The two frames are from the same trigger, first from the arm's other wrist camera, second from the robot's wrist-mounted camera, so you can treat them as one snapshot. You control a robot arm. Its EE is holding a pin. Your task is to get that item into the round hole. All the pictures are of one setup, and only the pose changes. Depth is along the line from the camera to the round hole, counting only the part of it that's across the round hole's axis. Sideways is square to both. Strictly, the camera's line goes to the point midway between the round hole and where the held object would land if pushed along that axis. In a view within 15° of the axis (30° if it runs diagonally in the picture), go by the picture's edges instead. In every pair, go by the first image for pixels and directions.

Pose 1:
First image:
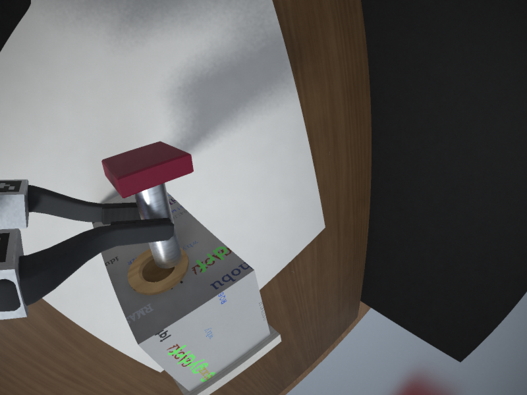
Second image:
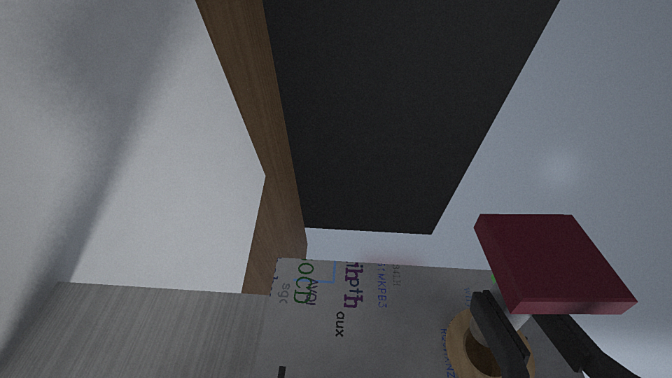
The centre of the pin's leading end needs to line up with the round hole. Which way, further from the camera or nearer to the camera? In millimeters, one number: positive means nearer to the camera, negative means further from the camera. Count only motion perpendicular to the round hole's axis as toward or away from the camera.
0.0
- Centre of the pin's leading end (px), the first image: (168, 258)
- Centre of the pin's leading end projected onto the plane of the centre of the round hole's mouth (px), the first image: (169, 260)

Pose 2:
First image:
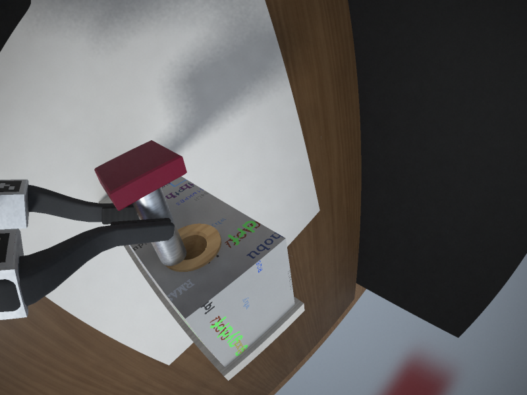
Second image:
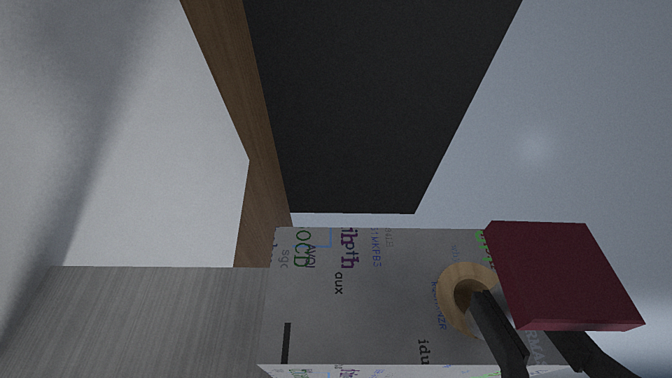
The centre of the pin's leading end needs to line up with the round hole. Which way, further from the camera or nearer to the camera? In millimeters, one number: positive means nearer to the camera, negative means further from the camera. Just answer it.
-1.4
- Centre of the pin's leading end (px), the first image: (173, 255)
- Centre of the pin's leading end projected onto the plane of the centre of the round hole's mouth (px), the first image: (173, 255)

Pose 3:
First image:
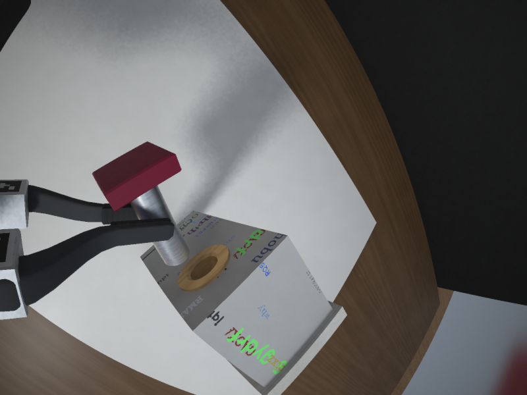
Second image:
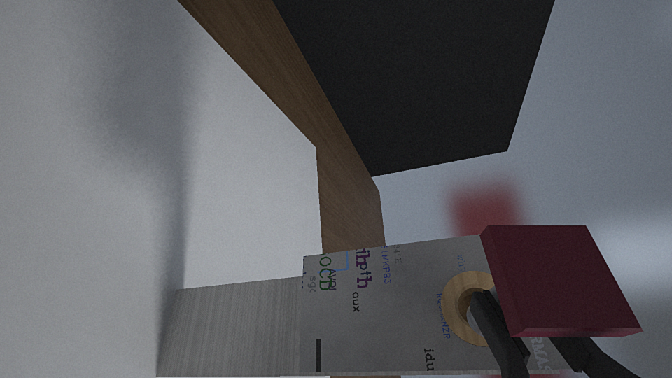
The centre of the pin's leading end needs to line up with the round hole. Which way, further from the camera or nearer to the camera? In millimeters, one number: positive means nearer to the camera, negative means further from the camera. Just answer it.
-0.5
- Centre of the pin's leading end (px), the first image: (176, 255)
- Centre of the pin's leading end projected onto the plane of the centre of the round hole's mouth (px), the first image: (193, 274)
